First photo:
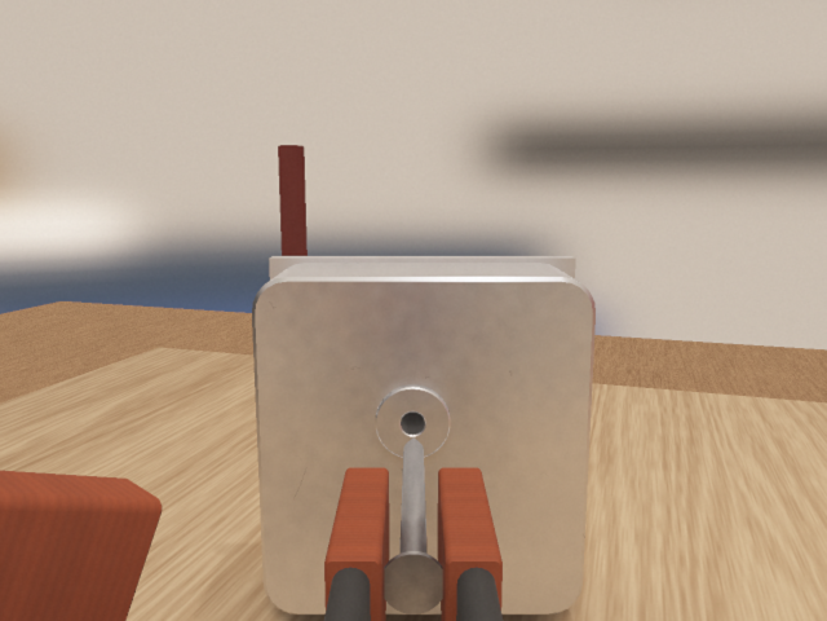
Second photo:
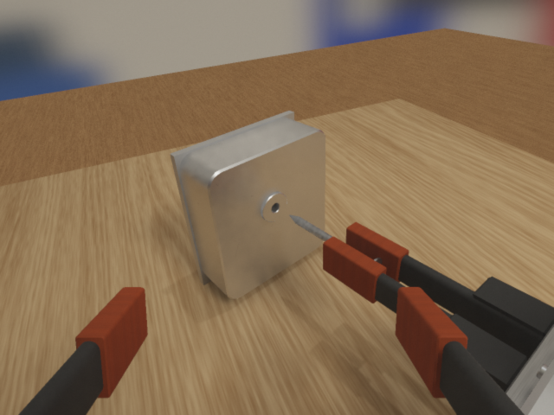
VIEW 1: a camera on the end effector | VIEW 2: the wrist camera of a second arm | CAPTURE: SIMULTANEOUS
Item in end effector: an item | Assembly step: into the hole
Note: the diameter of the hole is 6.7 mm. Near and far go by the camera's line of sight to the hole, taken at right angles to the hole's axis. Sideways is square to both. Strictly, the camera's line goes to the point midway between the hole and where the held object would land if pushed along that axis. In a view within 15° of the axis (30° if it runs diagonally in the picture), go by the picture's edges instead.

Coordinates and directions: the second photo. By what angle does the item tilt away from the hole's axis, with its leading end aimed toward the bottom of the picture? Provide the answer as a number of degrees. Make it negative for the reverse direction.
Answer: 0
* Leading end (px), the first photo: (413, 439)
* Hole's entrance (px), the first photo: (412, 423)
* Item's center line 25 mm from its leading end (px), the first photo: (413, 480)
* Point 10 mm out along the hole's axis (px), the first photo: (412, 437)
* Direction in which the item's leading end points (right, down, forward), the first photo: [0.00, -0.18, 0.98]
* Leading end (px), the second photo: (289, 215)
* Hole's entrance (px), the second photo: (275, 207)
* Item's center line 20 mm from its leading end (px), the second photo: (312, 229)
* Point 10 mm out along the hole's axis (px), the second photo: (285, 214)
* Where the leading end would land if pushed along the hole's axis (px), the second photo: (275, 206)
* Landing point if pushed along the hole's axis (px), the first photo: (413, 421)
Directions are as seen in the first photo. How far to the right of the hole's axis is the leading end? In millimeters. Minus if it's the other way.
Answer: 0.2
